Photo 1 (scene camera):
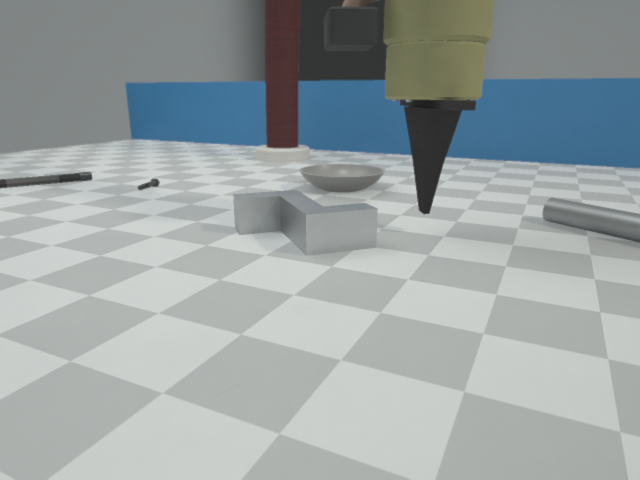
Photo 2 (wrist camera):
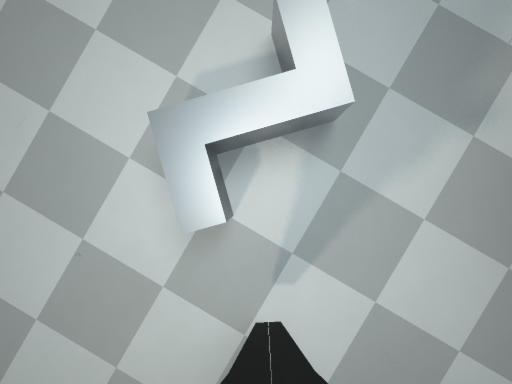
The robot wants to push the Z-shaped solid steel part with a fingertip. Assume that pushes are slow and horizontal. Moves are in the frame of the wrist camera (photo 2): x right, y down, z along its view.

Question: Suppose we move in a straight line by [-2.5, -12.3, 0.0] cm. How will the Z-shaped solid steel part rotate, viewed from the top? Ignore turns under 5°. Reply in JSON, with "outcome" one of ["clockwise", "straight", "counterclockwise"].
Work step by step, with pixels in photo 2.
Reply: The push goes from [268, 326] to [214, 60].
In photo 2, it goes mostly up.
The center of mass is at [251, 117].
The push's line passes left of the center of mass.
Pushing up, left of the center of mass, turns it clockwise.
Answer: {"outcome": "clockwise"}
